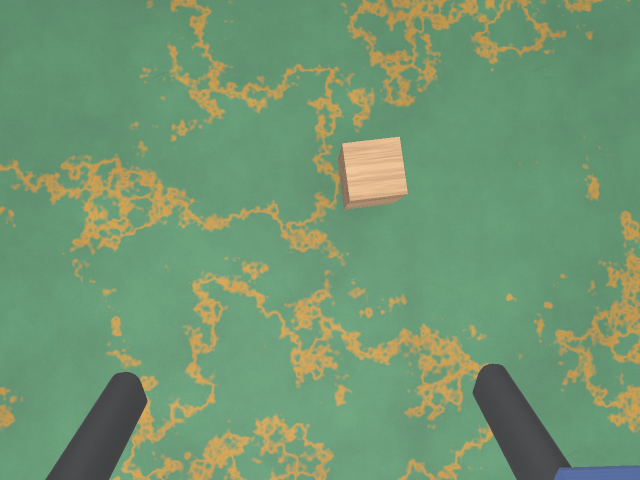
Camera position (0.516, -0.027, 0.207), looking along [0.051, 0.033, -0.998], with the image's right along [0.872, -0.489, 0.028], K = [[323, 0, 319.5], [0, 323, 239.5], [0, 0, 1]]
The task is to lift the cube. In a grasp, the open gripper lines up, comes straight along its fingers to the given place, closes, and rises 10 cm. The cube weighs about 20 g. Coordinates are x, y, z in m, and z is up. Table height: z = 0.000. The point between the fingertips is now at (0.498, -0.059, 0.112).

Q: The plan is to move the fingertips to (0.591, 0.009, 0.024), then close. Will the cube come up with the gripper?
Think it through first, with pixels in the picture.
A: Open fingertips: (313, 139) and (473, 139)
Their height above the table: 0.024 m
Way in: clear.
The fingers overlap it by 0.014 m from their tips.
Width at the pads: 0.032 m
Once gripped, the pads press on it about 5° from head-on.
Weight: about 20 g
Center of mass: (369, 175)
The pads can hold that.
Answer: Yes.
